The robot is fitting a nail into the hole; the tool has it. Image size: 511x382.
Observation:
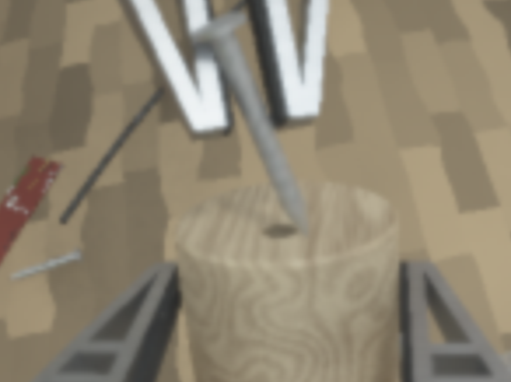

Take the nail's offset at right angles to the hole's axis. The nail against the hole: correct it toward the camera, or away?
away
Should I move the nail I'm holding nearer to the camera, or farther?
I should move it farther.
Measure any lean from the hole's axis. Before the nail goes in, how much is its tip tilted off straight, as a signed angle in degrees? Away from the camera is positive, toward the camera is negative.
+6°
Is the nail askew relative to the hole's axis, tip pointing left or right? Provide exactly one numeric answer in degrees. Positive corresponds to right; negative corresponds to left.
18
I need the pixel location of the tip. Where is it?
(307, 235)
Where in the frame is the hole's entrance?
(280, 231)
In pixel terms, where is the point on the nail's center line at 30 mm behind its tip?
(231, 60)
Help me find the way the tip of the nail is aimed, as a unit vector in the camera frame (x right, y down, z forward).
[0.30, 0.77, 0.56]
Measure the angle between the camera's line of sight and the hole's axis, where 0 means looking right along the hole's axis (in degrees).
68°
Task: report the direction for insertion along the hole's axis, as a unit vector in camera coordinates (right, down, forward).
[0.01, 0.88, 0.47]
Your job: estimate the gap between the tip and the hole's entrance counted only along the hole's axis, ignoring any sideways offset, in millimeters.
0 mm
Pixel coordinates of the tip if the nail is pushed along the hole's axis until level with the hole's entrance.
(307, 237)
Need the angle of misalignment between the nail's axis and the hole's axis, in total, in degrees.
19°
